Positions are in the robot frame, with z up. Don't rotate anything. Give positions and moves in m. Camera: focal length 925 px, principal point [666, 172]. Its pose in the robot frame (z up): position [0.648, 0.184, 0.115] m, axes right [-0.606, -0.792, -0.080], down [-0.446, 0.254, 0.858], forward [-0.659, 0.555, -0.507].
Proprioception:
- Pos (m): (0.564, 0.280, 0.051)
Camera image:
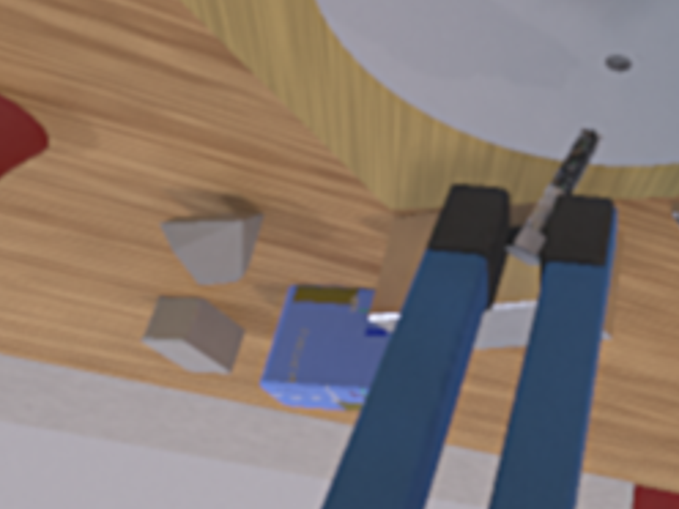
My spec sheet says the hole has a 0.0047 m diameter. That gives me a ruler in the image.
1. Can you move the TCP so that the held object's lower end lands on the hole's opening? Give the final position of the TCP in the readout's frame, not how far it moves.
(0.562, 0.278, 0.036)
